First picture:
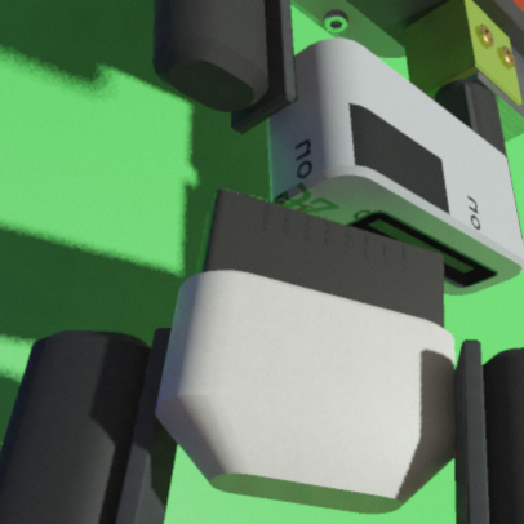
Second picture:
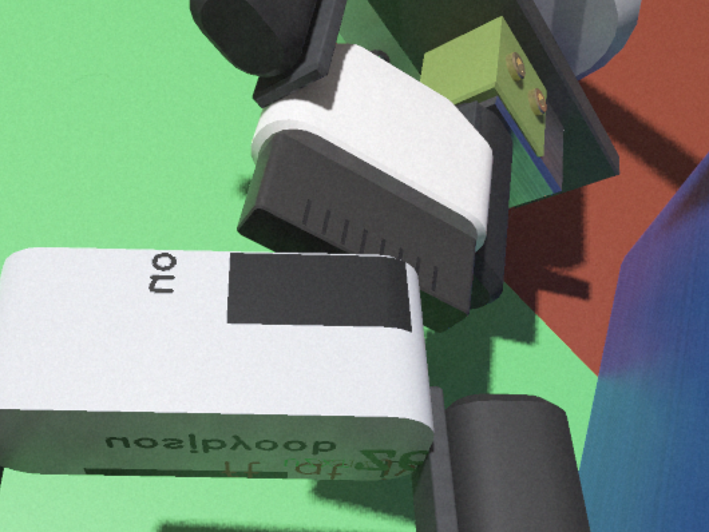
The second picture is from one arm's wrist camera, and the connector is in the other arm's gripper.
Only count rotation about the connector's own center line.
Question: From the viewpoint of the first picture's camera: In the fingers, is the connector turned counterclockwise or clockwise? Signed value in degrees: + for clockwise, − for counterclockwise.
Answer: 23
